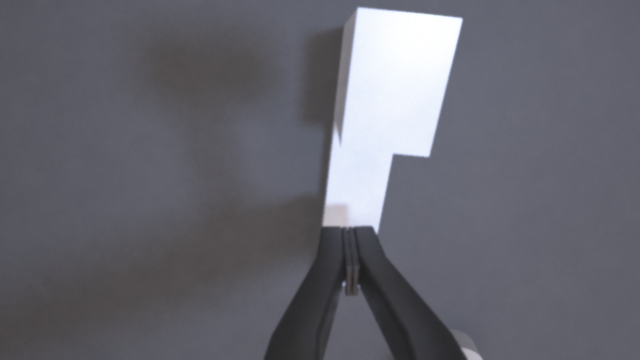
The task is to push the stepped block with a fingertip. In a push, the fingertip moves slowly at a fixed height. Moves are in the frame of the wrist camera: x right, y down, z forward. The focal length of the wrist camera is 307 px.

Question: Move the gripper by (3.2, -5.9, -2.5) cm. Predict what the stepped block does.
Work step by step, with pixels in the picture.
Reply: The push goes from (347, 239) to (435, 96).
In the picture, it goes mostly up.
The center of mass is at (367, 136). Projected to the push's height, it's at (374, 150).
The push's line passes right of the center of mass.
Pushing up, right of the center of mass, turns it counterclockwise.
Answer: It slides, and turns counterclockwise by about 5° (seen from above).

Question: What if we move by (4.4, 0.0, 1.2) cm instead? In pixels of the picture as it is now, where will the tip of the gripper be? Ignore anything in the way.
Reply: (433, 234)
